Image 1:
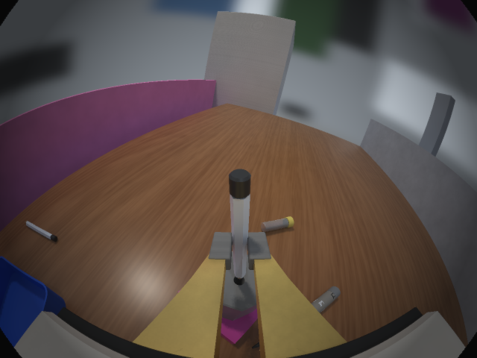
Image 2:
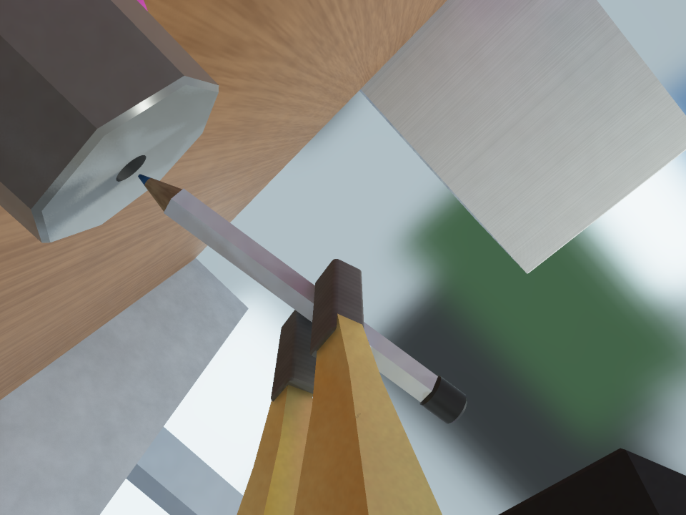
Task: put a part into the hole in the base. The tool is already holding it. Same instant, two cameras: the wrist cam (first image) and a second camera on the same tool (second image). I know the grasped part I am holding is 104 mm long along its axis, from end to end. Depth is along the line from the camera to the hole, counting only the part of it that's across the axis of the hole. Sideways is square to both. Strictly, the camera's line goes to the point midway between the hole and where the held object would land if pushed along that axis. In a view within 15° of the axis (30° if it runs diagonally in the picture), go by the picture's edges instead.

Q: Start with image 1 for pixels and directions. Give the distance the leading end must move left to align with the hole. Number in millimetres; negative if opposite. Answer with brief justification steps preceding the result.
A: Leading end at (239, 279), hole at (239, 280)
Gap along the axis ≈ 2.6 mm
Pushed straight in, it lands at (239, 280)
Its miss has a component of 0.1 px left
Scale that way ≈ 1.17 px/mm
Offset = 0.1 / 1.17 = 0.1 mm
So: -0.1
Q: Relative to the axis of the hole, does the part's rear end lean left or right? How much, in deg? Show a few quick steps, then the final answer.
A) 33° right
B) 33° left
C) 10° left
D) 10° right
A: Leading end at (239, 279)
50 mm back along its center line: (239, 247)
If it were straight, that would be at (255, 247)
The difference has a component of 13.5 px left
At about 1.61 px/mm, that's 13.5 / 1.61 = 8.4 mm
Its rear end leans asin(8.4 / 50) = 10° that way, so its leading end points right
So: C
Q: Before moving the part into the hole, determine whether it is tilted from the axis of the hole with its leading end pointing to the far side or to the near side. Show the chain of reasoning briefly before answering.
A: Leading end at (239, 279)
50 mm back along its center line: (239, 247)
If it were straight, that would be at (255, 247)
The difference has a component of 6.0 px to the near side
At about 1.27 px/mm, that's 6.0 / 1.27 = 4.7 mm
Its rear end leans asin(4.7 / 50) = 5° that way, so its leading end points to the far side
So: far side
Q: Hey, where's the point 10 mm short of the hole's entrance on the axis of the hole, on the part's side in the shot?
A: (241, 275)
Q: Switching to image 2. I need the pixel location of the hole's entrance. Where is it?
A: (131, 168)
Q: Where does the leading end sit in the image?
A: (139, 175)
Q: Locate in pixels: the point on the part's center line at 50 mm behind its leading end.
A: (294, 290)
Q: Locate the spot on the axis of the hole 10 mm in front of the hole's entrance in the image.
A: (160, 196)
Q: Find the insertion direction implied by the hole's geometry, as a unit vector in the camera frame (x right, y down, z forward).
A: [-0.69, -0.71, -0.15]
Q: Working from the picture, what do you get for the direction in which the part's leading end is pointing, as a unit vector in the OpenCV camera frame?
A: [-0.80, -0.60, -0.03]
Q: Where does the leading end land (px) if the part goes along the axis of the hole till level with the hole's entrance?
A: (131, 168)
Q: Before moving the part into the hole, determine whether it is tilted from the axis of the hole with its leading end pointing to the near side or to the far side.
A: far side
